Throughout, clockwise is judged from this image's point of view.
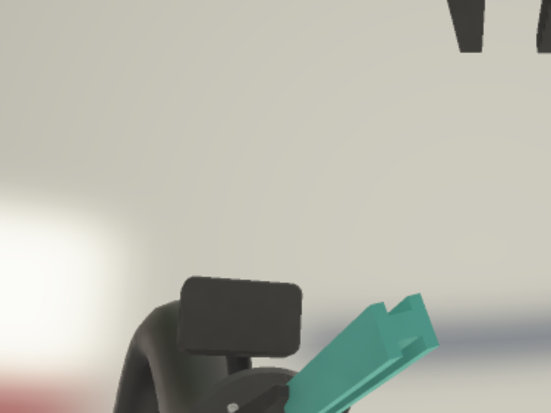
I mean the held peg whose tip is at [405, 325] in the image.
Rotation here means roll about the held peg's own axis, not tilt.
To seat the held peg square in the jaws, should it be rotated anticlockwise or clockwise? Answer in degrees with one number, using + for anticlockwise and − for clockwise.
-18.7
